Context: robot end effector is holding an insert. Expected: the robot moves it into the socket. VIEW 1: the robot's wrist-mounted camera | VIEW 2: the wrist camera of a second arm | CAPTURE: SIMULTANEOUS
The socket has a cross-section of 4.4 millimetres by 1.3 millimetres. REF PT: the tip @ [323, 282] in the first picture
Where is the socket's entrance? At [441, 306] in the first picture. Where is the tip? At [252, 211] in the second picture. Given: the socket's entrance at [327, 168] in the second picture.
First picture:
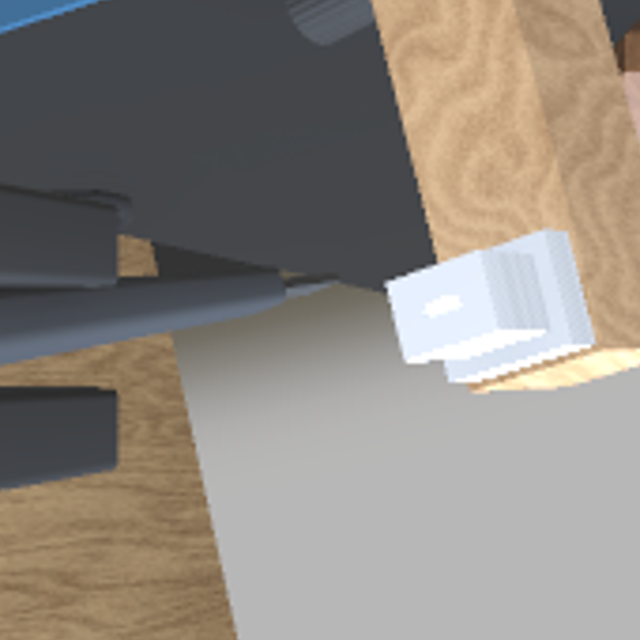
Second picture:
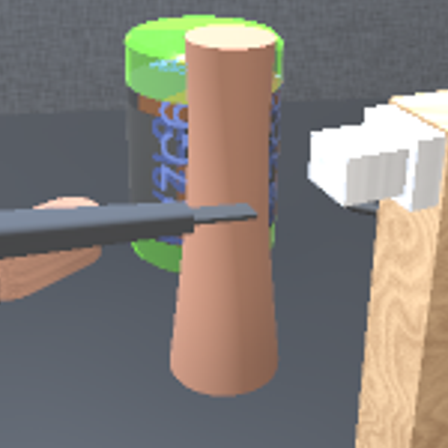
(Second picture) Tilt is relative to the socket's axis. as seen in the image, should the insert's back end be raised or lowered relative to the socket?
it should be lowered.

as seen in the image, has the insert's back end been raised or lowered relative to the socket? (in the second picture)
it's been raised.

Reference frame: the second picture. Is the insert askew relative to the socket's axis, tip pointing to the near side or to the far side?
Far side
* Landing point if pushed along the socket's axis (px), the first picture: [405, 285]
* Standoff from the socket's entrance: 14 mm
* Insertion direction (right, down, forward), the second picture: [0.90, -0.13, 0.41]
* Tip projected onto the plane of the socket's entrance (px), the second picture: [337, 195]
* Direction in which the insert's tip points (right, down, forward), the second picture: [0.89, -0.04, 0.45]
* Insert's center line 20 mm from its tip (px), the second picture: [119, 223]

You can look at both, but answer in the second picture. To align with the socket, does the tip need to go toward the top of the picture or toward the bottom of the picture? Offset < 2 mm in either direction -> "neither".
Up

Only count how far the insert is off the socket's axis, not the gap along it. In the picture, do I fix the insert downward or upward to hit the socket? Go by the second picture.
Fix it upward in the picture.
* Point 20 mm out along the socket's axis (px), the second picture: [208, 189]
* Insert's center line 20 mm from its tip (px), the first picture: [194, 300]

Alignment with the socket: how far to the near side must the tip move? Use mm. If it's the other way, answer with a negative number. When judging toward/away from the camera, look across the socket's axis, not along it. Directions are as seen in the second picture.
-2

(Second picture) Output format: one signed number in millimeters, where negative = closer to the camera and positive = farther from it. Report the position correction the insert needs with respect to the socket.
2
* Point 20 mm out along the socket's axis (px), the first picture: [326, 303]

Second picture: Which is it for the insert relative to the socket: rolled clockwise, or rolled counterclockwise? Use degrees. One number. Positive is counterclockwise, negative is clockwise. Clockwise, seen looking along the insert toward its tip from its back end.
1.5
